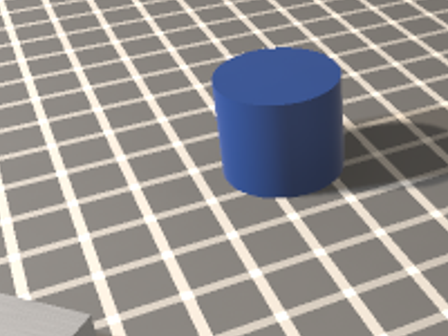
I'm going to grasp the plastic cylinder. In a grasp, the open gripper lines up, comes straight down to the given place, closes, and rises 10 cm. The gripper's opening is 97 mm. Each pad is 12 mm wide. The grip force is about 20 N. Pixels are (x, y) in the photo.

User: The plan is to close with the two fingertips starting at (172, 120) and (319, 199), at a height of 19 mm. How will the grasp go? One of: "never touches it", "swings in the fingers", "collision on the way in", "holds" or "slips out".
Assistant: slips out
